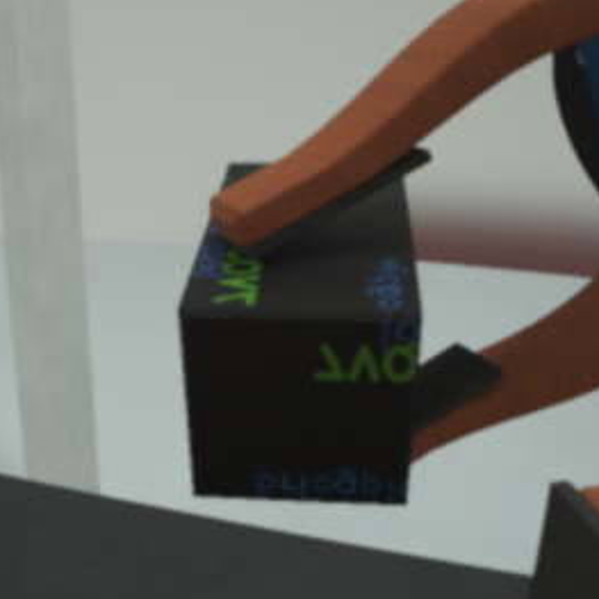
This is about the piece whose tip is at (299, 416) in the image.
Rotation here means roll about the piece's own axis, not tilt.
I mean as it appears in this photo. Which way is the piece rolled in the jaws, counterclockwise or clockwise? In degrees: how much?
21 degrees clockwise
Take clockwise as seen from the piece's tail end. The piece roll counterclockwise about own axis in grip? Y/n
yes
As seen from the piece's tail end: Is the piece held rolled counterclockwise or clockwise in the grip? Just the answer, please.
counterclockwise
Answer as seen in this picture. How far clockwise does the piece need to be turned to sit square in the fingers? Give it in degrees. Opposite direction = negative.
-21
